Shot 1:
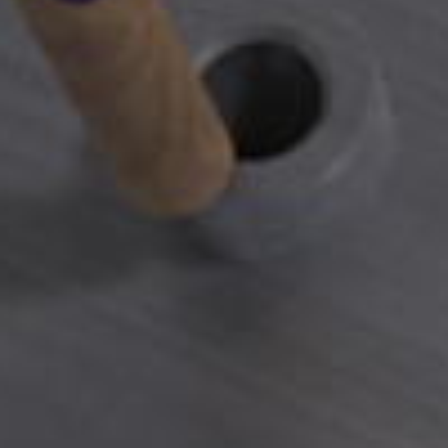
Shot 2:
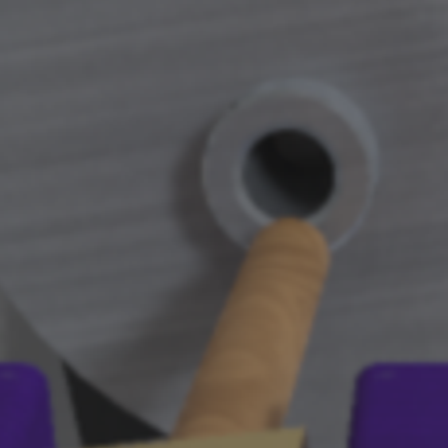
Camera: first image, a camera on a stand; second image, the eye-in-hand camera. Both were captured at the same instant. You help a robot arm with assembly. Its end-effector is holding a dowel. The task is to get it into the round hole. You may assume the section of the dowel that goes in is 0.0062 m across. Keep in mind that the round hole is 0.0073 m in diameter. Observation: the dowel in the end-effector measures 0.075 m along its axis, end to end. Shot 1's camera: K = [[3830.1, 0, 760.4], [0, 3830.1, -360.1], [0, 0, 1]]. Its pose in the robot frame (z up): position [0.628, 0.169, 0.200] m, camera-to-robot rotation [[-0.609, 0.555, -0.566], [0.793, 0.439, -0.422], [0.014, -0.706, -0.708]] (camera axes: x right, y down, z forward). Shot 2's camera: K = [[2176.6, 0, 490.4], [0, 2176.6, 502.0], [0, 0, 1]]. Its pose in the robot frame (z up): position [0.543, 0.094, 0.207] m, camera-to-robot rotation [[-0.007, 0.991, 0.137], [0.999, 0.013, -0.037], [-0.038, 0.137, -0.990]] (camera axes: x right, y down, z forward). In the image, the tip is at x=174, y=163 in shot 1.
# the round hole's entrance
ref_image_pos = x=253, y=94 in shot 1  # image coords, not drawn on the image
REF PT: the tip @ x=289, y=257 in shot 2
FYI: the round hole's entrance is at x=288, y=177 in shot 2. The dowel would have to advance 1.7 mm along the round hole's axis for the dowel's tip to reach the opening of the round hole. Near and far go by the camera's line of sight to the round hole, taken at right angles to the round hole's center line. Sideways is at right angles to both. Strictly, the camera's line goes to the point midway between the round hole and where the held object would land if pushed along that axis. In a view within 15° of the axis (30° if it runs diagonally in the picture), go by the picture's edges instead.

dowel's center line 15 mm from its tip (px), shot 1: x=104, y=32
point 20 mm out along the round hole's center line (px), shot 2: x=260, y=230
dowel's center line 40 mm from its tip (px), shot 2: x=228, y=429
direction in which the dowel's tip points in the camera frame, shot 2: [0.01, -0.36, 0.93]
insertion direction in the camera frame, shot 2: [0.01, -0.33, 0.95]
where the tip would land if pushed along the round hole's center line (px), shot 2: x=291, y=252
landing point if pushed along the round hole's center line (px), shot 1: x=181, y=178

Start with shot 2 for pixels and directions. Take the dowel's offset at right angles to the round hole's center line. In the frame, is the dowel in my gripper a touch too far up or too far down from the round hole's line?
down

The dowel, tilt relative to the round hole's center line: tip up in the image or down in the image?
up

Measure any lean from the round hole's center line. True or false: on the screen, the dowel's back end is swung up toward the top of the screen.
False
